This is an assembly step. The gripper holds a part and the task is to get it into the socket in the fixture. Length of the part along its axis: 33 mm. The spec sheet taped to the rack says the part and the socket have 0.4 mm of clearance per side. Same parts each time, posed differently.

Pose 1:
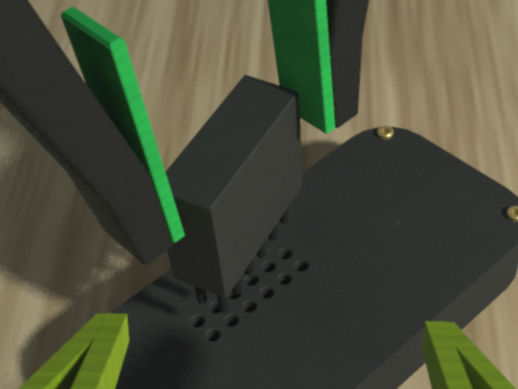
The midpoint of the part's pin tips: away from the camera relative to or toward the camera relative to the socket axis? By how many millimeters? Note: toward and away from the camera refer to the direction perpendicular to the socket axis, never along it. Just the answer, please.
0 mm
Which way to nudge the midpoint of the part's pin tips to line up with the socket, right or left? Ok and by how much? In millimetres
0 mm
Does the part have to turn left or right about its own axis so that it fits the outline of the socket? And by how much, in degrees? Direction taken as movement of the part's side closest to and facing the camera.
20° left
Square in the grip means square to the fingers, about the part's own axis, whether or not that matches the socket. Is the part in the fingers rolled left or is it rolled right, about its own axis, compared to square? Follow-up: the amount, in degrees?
20° right
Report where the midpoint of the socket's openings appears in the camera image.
(250, 292)
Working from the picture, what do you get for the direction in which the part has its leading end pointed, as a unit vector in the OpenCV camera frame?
[0.02, 0.56, 0.83]

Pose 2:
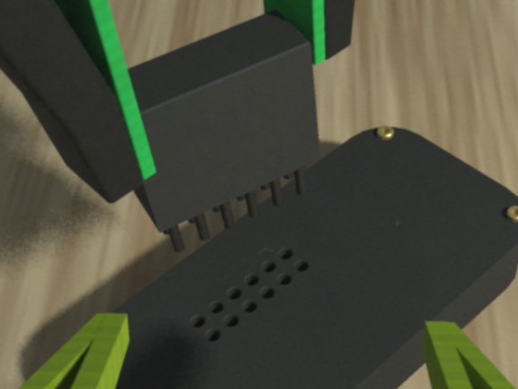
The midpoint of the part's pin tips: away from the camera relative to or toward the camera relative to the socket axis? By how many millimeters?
2 mm toward
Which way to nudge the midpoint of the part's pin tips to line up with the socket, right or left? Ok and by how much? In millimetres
0 mm
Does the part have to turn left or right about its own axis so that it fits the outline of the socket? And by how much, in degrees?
14° right
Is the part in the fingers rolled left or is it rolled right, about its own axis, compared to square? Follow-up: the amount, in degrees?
14° left
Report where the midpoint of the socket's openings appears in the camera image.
(250, 292)
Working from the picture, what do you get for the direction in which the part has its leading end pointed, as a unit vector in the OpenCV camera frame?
[0.08, 0.57, 0.81]
